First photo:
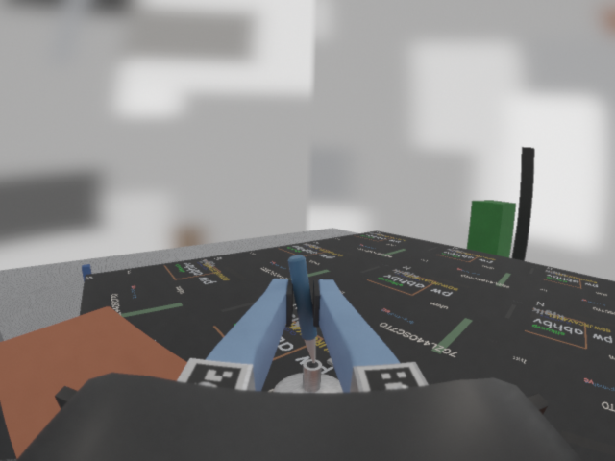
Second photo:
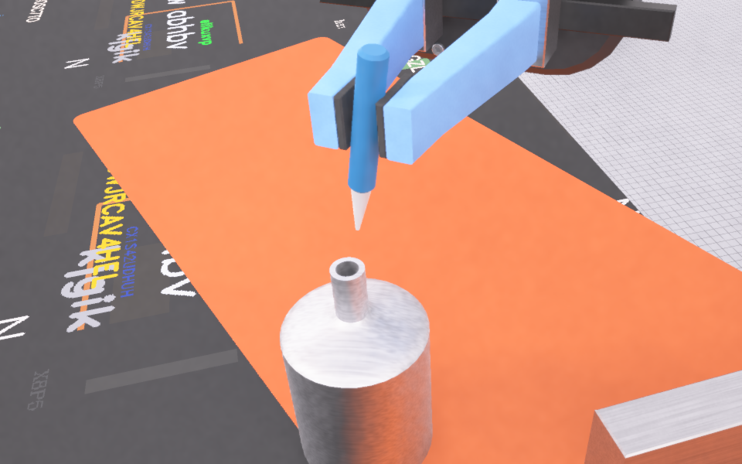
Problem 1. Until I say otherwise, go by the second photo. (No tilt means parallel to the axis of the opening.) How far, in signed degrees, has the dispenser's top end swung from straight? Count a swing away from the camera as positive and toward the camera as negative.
-5.3°

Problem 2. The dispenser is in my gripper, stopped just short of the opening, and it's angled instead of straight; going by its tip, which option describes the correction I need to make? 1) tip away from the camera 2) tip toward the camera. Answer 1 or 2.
2

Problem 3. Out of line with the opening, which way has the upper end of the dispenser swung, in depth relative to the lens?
Toward the lens

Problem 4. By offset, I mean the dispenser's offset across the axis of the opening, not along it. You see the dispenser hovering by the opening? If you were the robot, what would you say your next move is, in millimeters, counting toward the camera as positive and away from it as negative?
+8.1 mm

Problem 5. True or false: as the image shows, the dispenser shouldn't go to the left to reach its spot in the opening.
False

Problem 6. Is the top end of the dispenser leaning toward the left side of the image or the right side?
Right side
